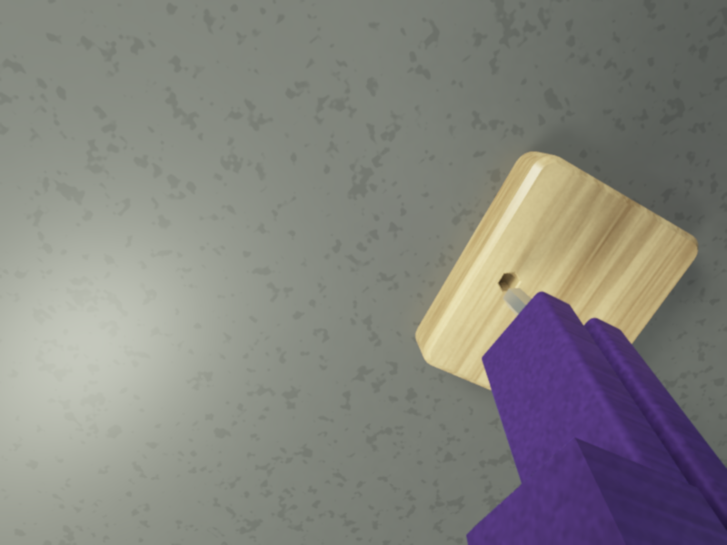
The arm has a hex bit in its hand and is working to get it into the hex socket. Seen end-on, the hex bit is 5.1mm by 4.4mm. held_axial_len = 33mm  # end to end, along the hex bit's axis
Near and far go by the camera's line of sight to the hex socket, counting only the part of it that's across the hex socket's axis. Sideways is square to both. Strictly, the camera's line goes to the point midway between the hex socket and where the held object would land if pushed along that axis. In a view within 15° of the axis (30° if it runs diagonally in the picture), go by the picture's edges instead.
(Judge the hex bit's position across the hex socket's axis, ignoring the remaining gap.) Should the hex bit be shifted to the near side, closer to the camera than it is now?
No
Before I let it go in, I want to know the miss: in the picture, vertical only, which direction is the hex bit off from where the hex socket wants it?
Down
